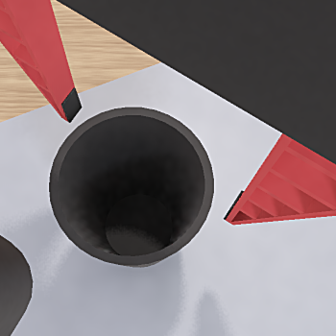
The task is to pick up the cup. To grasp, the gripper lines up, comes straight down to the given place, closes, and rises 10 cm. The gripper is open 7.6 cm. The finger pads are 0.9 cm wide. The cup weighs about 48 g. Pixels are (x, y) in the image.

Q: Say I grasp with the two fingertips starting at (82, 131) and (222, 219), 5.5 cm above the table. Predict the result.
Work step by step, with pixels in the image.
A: Way in: clear.
The fingers overlap it by 3.1 cm from their tips.
Width at the pads: 5.6 cm
Once gripped, the pads press on it about 20° from head-on.
Weight: about 48 g
Center of mass: (136, 210), 1.6 cm horizontally from the middle of where it's gripped
The pads can hold that.
Answer: It's held firmly, and lifts cleanly.
